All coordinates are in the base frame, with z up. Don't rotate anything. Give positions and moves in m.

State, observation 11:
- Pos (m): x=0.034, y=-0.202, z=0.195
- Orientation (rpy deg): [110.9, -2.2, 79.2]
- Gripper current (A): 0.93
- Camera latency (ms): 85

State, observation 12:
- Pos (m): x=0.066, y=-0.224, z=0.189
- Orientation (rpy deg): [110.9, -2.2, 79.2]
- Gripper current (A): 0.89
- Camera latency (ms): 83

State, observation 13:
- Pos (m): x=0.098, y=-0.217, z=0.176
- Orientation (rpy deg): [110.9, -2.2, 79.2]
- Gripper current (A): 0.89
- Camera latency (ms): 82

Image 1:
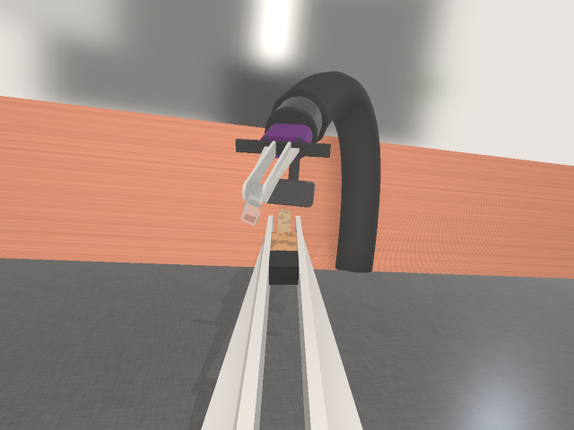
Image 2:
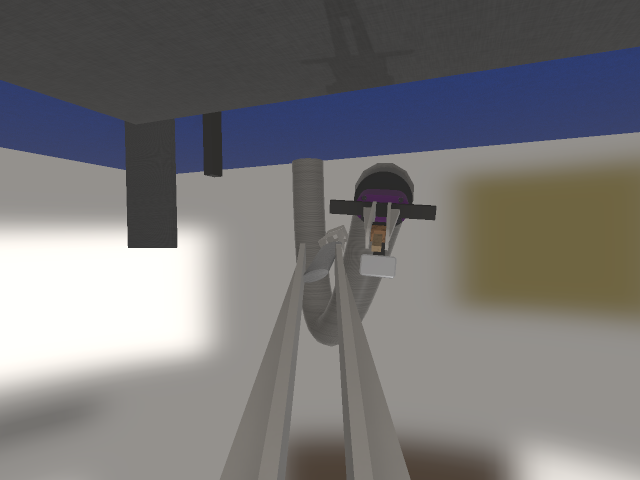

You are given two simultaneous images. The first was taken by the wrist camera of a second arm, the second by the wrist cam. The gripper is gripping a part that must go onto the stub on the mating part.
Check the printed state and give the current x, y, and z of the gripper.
x=0.098, y=-0.217, z=0.176

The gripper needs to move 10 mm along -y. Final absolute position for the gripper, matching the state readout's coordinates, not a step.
x=0.098, y=-0.227, z=0.176

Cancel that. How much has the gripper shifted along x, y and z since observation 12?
x=0.032, y=0.007, z=-0.013
